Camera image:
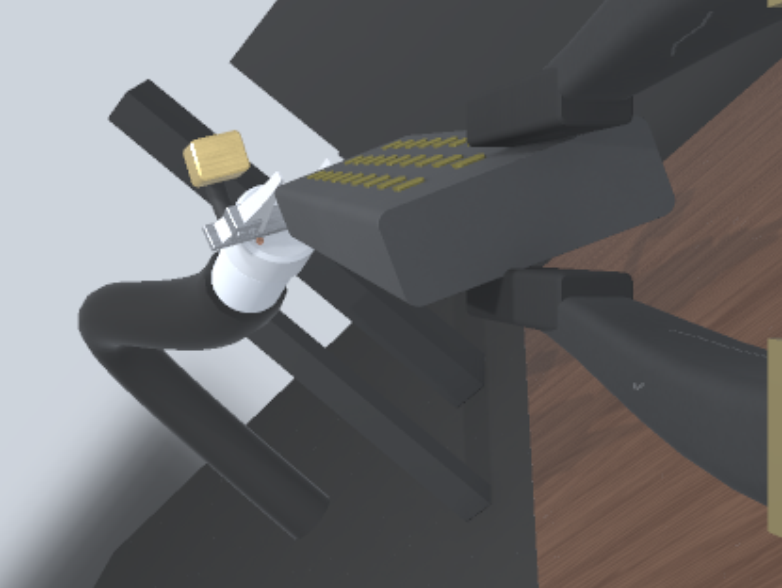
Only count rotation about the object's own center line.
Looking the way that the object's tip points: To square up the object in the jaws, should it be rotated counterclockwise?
No

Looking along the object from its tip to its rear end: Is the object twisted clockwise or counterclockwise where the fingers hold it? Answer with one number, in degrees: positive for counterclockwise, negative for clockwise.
-22

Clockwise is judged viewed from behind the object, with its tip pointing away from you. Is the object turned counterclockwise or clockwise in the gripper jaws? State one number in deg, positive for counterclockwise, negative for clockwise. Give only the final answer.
+22

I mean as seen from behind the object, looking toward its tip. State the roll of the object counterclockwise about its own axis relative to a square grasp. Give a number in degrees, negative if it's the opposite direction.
+22
